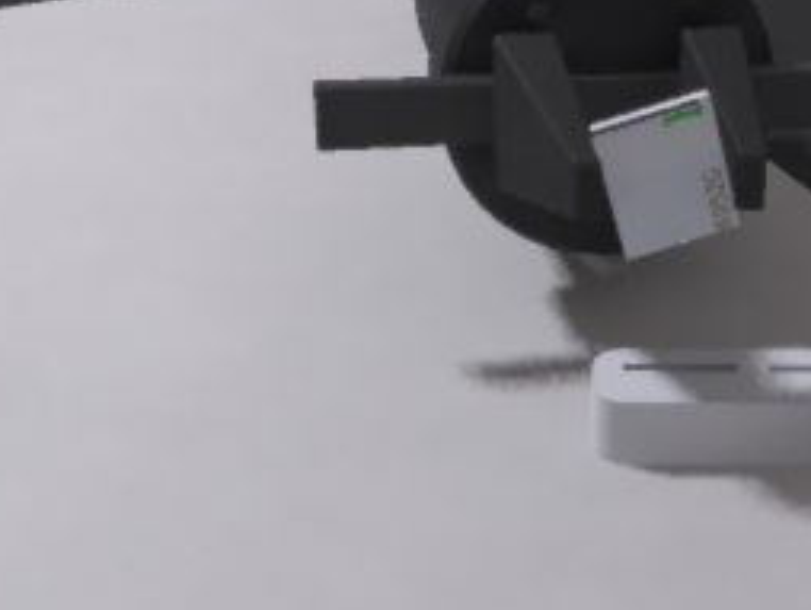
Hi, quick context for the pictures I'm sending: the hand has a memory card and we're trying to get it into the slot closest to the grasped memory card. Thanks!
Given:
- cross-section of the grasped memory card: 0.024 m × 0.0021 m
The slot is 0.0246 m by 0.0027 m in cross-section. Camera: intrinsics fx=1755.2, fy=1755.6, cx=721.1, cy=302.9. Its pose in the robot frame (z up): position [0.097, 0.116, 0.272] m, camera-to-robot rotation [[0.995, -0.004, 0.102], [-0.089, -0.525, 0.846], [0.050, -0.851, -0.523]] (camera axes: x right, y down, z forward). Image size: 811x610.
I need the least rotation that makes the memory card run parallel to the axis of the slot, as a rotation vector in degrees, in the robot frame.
[-6, 14, 0]
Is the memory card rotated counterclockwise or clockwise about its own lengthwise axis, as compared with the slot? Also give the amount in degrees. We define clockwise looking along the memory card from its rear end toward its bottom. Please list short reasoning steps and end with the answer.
Across its bottom, its midline runs from (626, 258) to (738, 222)
Matched to the slot, that would run from (624, 251) to (740, 229)
So it's rolled about 11° counterclockwise
So: 11° counterclockwise
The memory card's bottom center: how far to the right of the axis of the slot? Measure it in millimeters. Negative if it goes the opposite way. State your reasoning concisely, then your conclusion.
Bottom at (682, 240), slot at (680, 367)
Gap along the axis ≈ 31.5 mm
Pushed straight in, it lands at (676, 368)
Its miss has a component of 3.5 px left
Scale that way ≈ 4.69 px/mm
Offset = 3.5 / 4.69 = 0.7 mm
So: -0.7
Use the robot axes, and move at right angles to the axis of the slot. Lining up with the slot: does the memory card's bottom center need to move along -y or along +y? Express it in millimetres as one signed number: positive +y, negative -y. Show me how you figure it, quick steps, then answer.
Move right ≈ 0.8 mm, along [1.00, -0.09, 0.00]
Move to the far side ≈ 0.5 mm, along [0.09, 1.00, 0.00]
y: 0.8 × -0.09 + 0.5 × 1.0 = 0.4 mm
So: +0.4
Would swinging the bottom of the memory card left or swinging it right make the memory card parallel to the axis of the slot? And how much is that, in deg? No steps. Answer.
14° left
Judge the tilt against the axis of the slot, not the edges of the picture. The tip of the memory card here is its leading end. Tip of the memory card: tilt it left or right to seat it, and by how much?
Left by 14°
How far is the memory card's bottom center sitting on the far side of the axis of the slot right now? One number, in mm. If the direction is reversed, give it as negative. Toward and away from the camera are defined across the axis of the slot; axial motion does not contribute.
-0.5
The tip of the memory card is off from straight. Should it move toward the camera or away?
toward
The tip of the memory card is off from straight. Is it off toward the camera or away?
away
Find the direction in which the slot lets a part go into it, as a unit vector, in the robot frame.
[0.00, 0.00, -1.00]
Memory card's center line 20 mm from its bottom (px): (662, 160)
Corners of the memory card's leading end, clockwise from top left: (625, 255), (736, 219), (739, 225), (627, 261)
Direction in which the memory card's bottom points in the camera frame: [0.19, 0.76, 0.62]
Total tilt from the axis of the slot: 16°
